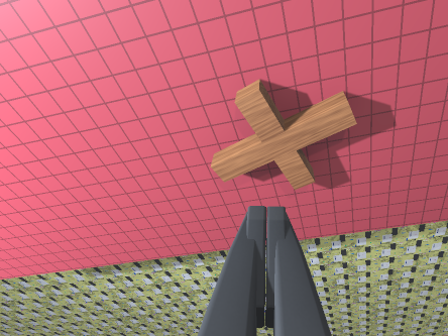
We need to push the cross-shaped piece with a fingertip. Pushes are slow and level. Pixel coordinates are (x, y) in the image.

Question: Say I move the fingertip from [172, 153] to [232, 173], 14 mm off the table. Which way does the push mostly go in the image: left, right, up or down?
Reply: right

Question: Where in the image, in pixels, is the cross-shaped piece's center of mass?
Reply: [279, 140]

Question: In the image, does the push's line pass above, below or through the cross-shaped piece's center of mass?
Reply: Below it

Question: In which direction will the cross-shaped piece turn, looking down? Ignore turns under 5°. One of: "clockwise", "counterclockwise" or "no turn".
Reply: counterclockwise
